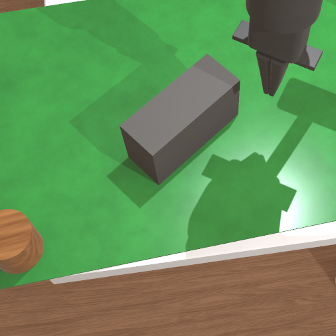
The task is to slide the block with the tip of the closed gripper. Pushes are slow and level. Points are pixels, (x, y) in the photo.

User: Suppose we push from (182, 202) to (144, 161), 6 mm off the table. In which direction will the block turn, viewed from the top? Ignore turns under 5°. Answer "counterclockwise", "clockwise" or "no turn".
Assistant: clockwise
